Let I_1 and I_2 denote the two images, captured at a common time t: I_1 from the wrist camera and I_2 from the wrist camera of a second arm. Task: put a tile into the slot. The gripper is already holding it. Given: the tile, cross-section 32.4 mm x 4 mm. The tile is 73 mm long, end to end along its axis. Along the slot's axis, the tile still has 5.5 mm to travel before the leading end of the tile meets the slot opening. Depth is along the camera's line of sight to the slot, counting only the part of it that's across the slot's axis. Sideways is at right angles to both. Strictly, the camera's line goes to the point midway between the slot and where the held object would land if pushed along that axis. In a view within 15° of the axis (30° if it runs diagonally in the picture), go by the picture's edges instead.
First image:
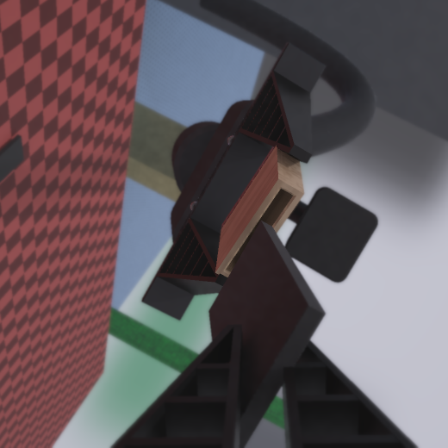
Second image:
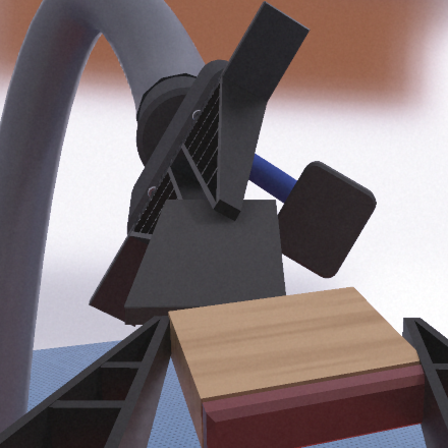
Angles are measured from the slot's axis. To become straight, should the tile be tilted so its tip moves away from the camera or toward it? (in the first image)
It should be tilted so its tip moves toward the camera.
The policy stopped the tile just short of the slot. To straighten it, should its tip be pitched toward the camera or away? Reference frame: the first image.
Its tip should be pitched toward the camera.
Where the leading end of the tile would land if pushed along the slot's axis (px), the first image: [240, 259]
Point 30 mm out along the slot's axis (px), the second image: [228, 263]
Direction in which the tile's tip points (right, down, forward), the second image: [0.04, 0.25, -0.97]
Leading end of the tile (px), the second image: [206, 315]
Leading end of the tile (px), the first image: [240, 268]
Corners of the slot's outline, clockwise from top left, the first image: [281, 189], [293, 196], [237, 276], [225, 270]
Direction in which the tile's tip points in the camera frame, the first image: [-0.12, -0.21, 0.97]
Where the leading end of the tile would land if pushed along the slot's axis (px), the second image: [212, 327]
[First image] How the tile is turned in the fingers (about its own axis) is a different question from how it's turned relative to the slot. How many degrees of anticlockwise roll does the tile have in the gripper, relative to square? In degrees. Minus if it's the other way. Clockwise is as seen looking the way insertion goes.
-30.8
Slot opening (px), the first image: [258, 234]
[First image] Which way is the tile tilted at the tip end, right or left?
Left
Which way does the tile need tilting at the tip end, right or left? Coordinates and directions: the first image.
Right
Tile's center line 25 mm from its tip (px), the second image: [212, 267]
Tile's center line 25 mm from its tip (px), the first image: [248, 296]
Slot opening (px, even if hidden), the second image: [264, 319]
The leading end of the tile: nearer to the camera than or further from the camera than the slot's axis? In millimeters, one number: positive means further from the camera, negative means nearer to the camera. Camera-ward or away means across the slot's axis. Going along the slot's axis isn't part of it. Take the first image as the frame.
9
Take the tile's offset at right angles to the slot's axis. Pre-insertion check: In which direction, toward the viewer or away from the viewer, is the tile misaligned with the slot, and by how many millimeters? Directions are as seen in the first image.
Away from the viewer, 9 mm
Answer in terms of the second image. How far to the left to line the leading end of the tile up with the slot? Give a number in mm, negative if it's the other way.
-10
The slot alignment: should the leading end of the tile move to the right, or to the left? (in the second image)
Right
